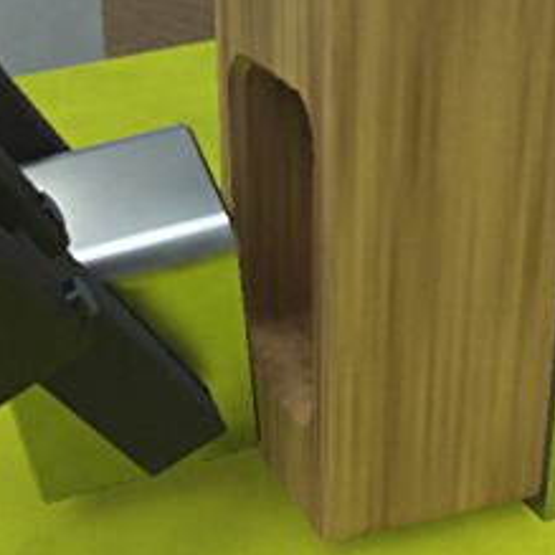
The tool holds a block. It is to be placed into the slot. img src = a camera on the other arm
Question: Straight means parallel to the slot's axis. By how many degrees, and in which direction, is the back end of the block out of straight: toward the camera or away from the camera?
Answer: 9°, away from the camera

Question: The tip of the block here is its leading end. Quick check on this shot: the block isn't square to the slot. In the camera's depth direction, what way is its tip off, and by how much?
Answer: Toward the camera, 9°

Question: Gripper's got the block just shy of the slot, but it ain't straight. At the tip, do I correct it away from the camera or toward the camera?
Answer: Away

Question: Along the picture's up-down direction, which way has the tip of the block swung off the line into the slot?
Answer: Upward

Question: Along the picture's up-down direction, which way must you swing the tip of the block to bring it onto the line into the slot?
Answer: Downward

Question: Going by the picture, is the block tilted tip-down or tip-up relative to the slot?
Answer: tip-up

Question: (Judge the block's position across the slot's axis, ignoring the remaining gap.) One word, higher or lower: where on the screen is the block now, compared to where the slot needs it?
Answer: lower

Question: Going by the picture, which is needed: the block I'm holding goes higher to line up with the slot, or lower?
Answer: higher

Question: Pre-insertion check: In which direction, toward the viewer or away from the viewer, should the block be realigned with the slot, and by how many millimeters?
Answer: Toward the viewer, 2.8 mm

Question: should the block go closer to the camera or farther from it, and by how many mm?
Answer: closer to the camera, 2.8 mm

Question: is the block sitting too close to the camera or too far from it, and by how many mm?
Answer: too far from the camera, 2.8 mm
